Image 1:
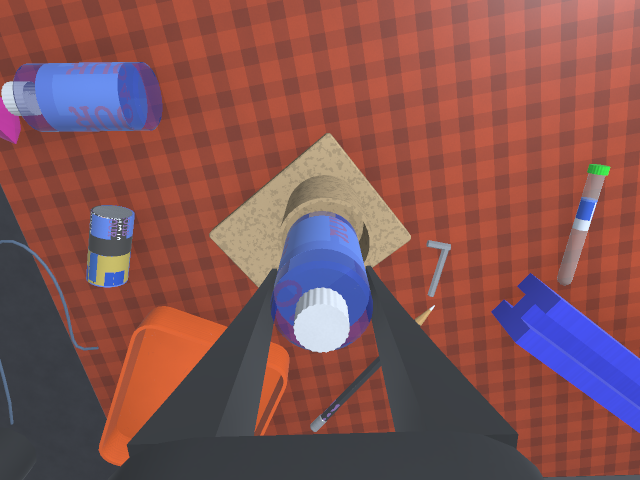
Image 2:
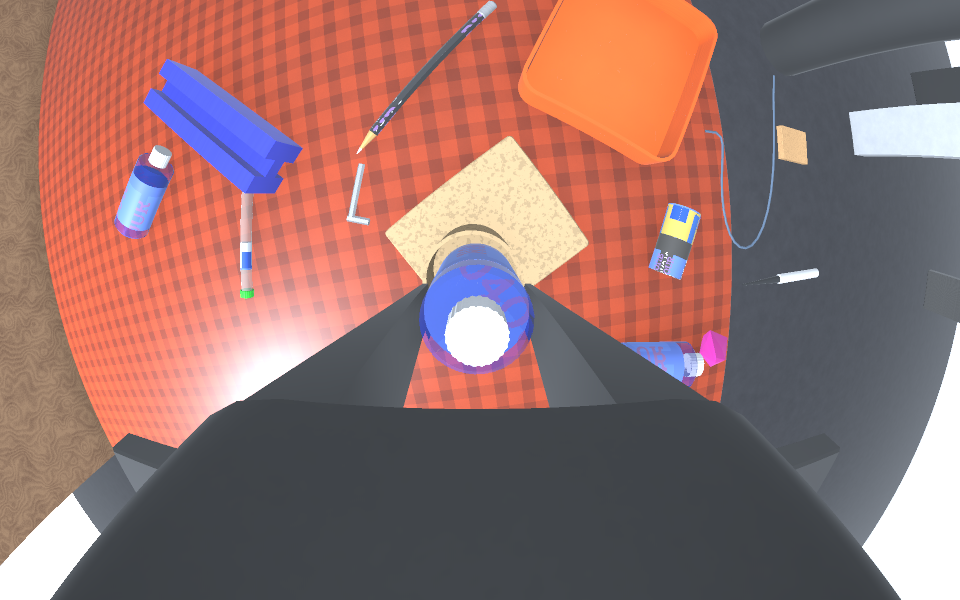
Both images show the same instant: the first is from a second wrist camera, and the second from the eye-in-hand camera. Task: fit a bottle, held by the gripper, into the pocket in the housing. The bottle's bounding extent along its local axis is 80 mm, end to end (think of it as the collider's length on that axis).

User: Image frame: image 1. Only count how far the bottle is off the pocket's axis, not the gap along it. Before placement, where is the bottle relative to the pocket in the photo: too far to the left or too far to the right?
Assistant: It's too far to the left.

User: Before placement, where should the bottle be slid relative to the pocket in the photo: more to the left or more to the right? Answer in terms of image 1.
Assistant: It should be slid more to the right.

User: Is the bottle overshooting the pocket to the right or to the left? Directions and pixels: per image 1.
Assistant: left
